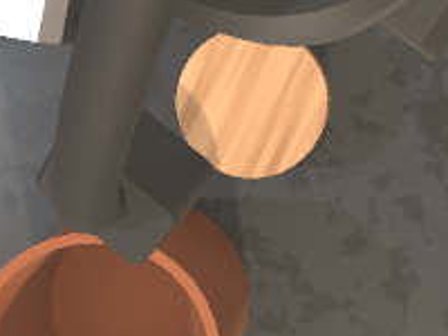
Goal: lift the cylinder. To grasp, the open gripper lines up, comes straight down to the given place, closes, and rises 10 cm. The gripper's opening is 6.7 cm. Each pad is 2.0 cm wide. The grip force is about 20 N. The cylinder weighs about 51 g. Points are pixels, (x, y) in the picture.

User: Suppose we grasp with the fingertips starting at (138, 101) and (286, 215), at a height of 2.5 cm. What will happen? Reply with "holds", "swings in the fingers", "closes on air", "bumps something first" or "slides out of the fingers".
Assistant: slides out of the fingers
